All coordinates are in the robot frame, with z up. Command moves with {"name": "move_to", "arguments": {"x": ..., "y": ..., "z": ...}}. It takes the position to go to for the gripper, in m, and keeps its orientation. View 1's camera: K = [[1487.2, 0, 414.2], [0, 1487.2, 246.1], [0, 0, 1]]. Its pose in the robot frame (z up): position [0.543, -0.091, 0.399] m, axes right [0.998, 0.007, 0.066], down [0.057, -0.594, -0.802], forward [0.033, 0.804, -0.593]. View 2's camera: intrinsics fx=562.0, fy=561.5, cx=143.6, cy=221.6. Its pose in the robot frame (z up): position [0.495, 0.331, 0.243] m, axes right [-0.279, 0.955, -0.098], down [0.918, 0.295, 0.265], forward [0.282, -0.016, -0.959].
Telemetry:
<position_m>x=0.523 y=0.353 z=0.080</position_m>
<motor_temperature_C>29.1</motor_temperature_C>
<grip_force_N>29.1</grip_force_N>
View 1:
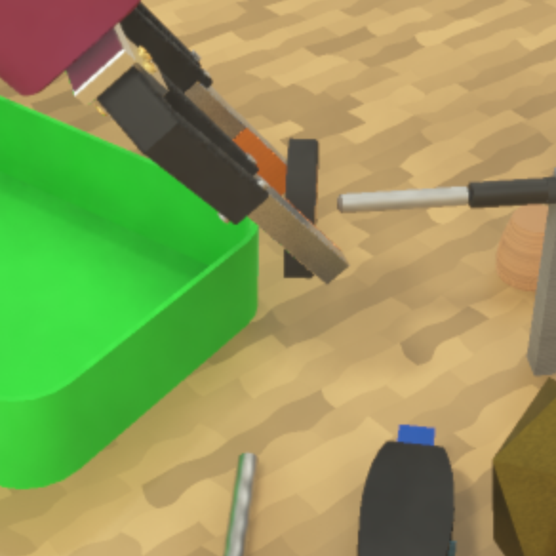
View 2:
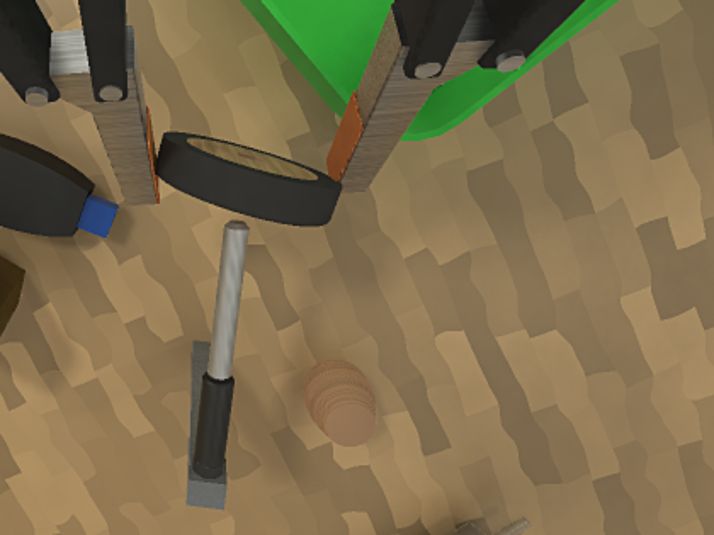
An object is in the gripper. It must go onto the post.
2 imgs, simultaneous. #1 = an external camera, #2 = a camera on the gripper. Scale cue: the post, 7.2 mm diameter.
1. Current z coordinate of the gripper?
0.080 m
